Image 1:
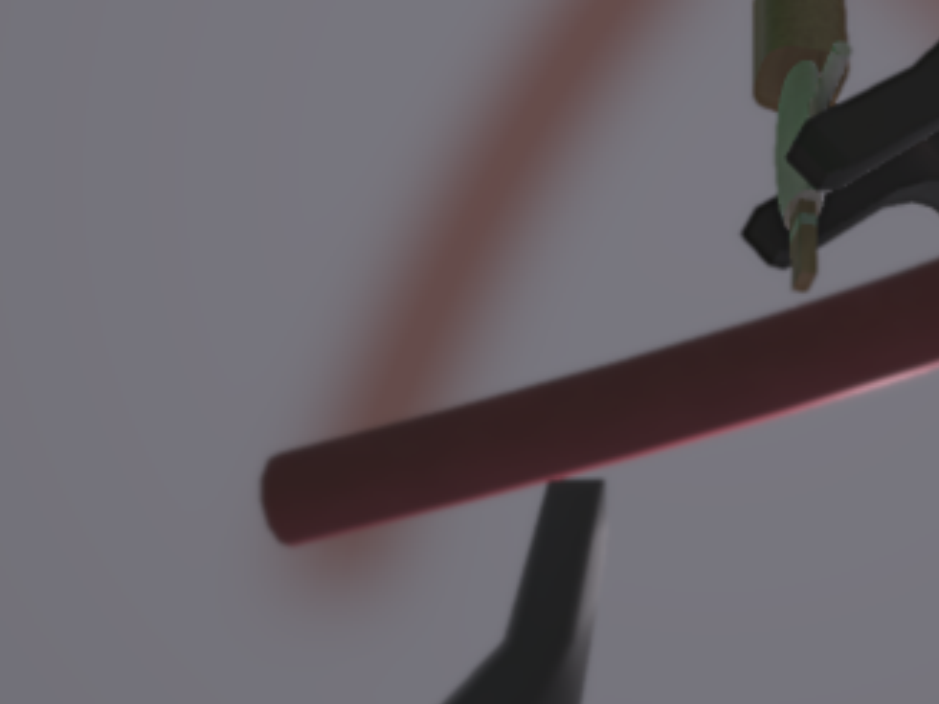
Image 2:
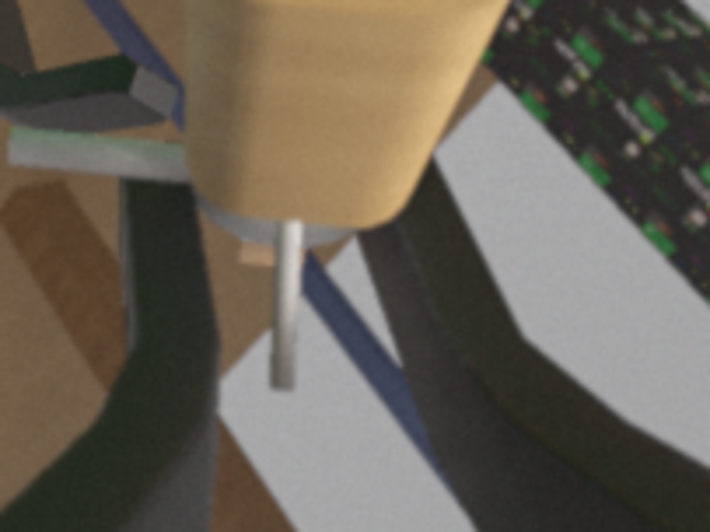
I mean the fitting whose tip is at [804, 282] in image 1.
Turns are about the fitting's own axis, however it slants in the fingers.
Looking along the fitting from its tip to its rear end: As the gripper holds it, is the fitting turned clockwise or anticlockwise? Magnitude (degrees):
anticlockwise, 7°
